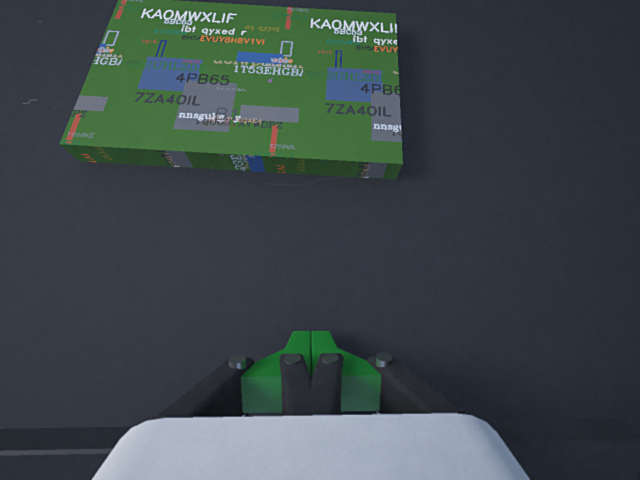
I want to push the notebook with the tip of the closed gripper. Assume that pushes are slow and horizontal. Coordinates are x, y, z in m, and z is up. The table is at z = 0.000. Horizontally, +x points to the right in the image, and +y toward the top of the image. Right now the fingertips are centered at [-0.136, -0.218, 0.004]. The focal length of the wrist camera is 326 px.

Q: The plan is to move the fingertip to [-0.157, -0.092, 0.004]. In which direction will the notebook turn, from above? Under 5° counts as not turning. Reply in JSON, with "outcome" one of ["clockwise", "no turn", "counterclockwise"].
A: {"outcome": "counterclockwise"}

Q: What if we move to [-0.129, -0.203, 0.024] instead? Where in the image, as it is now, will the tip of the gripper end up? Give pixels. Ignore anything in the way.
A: [333, 288]
